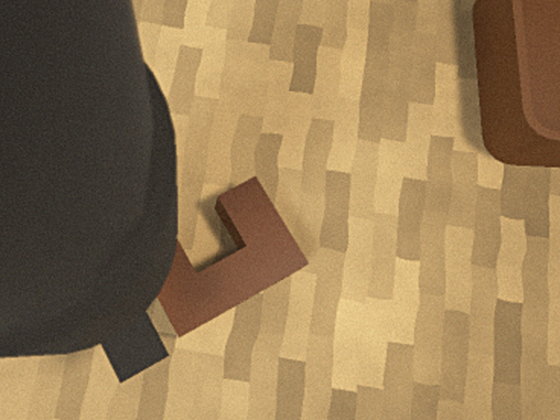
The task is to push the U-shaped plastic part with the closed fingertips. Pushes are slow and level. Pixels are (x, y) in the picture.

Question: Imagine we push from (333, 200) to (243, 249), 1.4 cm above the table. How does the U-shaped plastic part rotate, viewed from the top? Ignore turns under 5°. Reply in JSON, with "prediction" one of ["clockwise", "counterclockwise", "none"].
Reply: {"prediction": "none"}

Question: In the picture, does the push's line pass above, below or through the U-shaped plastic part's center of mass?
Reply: Through it

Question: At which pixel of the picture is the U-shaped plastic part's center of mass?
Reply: (219, 263)
